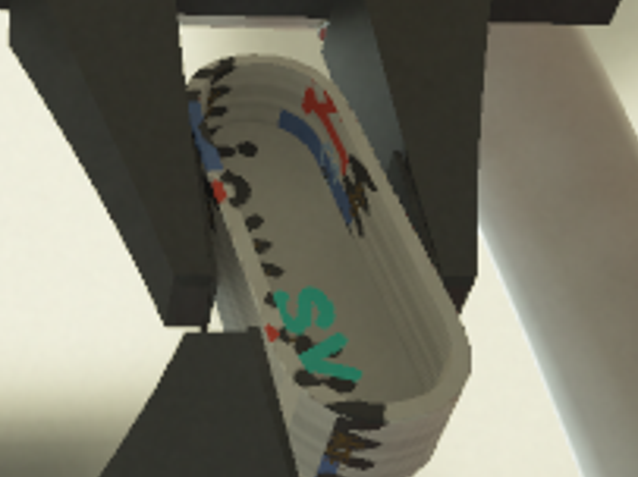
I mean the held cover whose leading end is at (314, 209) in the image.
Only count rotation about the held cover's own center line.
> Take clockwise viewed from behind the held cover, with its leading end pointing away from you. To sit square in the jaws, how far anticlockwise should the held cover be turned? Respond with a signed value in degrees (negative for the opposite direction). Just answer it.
9
